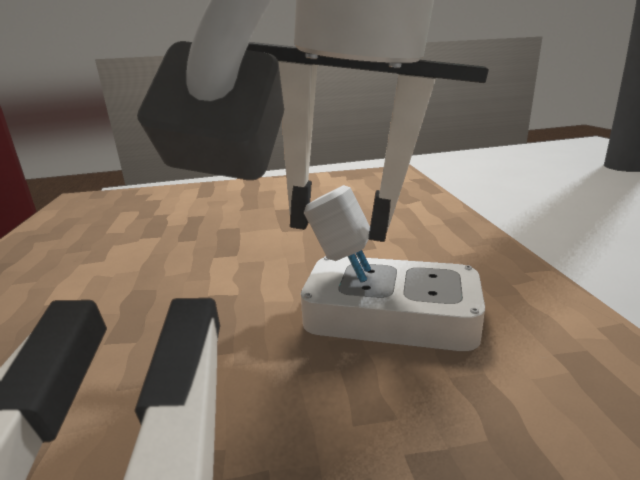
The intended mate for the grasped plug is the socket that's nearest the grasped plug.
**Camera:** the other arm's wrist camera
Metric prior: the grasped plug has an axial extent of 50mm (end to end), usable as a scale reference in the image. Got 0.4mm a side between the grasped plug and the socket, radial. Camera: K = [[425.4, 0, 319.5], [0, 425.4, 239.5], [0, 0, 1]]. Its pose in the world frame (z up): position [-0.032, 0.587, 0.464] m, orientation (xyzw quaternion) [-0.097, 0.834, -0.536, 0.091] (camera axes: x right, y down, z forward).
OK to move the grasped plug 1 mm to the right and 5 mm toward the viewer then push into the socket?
Not yet. That move goes the wrong way. Swing the grasped plug's tail end 26° to the right and 14° toward the viewer, pivoting on its tip. Twist it 4° clockwise, as seen from its tail end. Shift the grasped plug 1 mm to the right and 5 mm away from the viewer. Then slide it straight in.
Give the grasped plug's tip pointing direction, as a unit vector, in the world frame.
[-0.46, 0.15, -0.87]
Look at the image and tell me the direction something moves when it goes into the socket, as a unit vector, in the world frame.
[0.00, 0.00, -1.00]
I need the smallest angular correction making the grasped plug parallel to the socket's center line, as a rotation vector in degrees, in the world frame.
[-9, -28, 0]
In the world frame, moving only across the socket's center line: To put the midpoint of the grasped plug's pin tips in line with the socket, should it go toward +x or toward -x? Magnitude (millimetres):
0 mm
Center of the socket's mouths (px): [368, 279]
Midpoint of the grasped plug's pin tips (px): [366, 275]
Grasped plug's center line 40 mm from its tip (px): [333, 211]
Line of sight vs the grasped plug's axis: 77°
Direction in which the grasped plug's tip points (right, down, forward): [0.45, 0.89, 0.11]
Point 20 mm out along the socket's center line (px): [368, 247]
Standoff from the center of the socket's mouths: 5 mm
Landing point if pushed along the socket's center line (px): [366, 283]
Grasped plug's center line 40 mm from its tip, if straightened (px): [366, 207]
